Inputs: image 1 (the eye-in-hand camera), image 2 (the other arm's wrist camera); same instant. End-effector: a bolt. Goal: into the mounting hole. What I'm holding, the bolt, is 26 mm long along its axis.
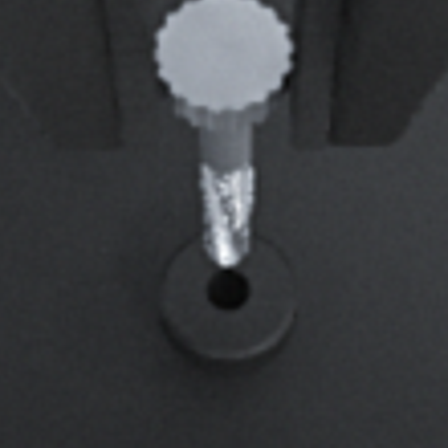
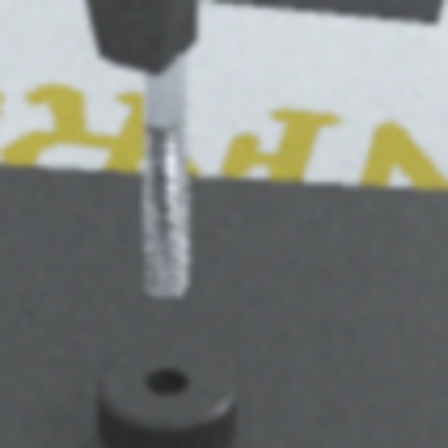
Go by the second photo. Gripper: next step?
It's lined up and straight, so push it straight in.
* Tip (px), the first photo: [227, 245]
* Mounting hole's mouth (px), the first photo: [228, 290]
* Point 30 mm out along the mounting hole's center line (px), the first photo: [225, 89]
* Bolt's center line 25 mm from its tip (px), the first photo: [223, 59]
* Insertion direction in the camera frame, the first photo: [0.00, 0.49, 0.87]
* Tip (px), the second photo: [166, 287]
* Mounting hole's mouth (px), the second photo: [167, 381]
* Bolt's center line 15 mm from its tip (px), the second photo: [165, 102]
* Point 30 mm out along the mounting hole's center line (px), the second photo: [165, 14]
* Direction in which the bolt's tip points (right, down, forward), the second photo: [0.00, 0.82, 0.57]
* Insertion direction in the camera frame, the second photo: [0.00, 0.82, 0.57]
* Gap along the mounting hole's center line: 8.3 mm
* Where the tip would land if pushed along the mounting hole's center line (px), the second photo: [166, 381]
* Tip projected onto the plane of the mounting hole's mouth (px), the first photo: [228, 289]
